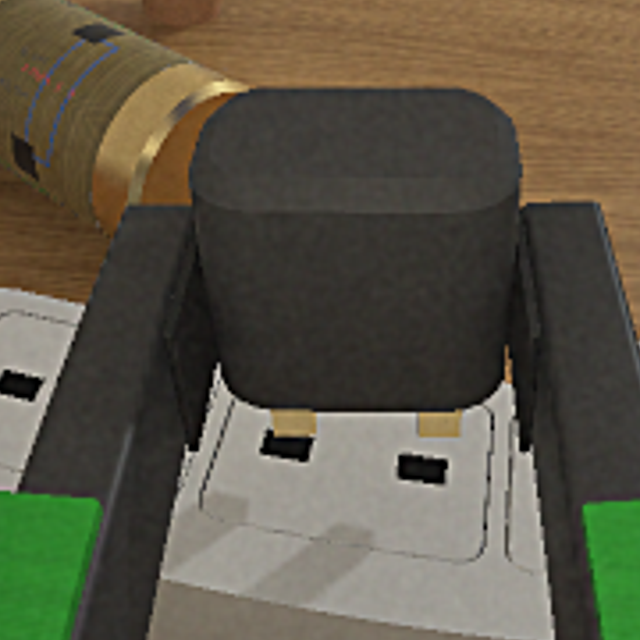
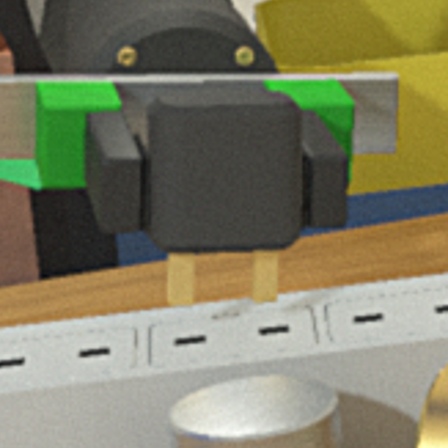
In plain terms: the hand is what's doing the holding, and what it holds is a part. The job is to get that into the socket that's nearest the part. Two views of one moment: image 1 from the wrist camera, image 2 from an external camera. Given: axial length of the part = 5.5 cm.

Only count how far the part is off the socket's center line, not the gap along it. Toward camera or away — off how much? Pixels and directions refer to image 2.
1 mm away from the camera.
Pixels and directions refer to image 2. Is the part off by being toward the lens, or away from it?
Away from the lens, 1 mm.
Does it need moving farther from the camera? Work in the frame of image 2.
No.
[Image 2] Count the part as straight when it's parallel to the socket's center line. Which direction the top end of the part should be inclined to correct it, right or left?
It should be inclined to the left.
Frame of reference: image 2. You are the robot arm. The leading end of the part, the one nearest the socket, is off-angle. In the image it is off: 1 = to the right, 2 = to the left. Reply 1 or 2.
2
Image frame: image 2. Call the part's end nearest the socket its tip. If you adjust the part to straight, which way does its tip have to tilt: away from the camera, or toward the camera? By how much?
Away from the camera, 3 degrees
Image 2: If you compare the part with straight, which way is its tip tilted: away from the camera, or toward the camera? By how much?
Toward the camera, 3 degrees
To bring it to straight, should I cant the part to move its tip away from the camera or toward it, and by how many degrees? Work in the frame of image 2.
Tip away from the camera, 3°
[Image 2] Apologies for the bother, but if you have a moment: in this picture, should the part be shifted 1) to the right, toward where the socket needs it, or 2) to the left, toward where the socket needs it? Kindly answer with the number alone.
1
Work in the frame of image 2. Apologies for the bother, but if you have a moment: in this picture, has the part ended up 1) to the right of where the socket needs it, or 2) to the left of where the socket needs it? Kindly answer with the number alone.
2
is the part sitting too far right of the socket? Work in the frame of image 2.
no
